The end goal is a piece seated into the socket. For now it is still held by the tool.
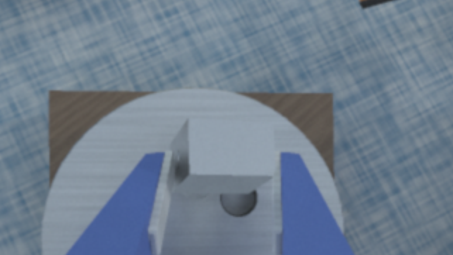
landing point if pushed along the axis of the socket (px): (194, 183)

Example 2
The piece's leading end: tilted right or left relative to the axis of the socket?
left

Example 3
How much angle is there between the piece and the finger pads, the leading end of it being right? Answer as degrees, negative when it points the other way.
-19
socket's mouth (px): (239, 198)
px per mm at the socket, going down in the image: 3.4
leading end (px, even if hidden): (195, 182)
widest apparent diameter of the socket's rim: 35 px
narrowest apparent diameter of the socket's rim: 34 px

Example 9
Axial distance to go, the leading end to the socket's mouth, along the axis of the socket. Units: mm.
Can't tell exactly from nearly end-on: about 4 to 23 mm. A look from the side would settle it.
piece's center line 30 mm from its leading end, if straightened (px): (197, 179)
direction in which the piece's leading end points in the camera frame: [-0.33, 0.21, 0.92]
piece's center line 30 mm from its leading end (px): (225, 153)

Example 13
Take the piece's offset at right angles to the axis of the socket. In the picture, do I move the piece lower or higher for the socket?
Move it lower in the picture.

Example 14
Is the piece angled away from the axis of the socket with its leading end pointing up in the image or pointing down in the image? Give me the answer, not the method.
down
